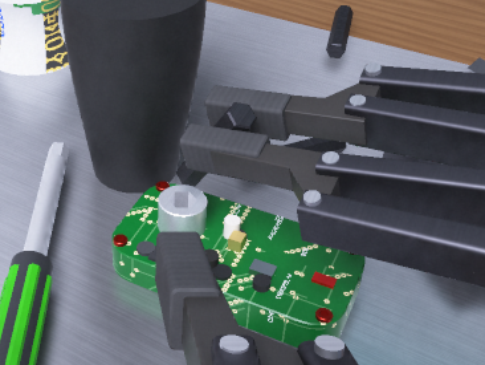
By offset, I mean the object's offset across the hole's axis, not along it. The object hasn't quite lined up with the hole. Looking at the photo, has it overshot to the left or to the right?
It has overshot to the right.
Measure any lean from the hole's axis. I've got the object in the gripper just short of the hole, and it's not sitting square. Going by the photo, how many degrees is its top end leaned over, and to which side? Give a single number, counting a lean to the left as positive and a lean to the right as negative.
-19°
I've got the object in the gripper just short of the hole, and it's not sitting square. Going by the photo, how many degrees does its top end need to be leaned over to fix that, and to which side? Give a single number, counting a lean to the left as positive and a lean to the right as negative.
19°
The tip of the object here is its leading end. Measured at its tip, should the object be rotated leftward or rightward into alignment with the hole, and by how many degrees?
Rightward, 19°
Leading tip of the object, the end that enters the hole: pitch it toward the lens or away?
Toward the lens
